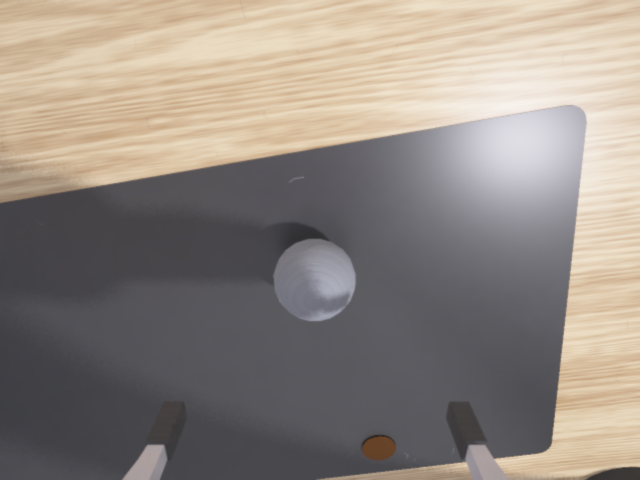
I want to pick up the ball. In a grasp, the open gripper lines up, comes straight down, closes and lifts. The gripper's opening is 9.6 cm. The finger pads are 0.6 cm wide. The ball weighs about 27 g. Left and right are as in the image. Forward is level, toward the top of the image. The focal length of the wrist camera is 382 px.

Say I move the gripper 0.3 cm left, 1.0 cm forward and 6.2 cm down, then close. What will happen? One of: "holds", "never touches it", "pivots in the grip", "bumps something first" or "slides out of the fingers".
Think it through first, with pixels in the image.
Open fingertips: (215, 295) and (405, 296)
Their height above the table: 3.7 cm
Way in: clear.
The fingers overlap it by 0.7 cm from their tips.
They meet a corner or a slope.
That's too steep for friction to hold.
Answer: slides out of the fingers
